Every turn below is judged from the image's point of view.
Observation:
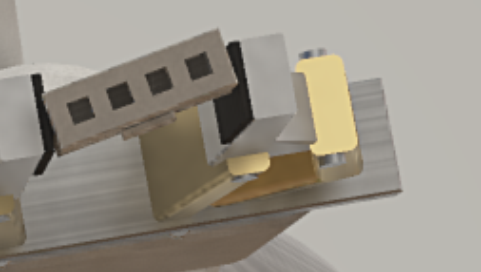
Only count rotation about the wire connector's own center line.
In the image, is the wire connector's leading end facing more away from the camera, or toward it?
toward
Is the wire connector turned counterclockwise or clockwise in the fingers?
counterclockwise
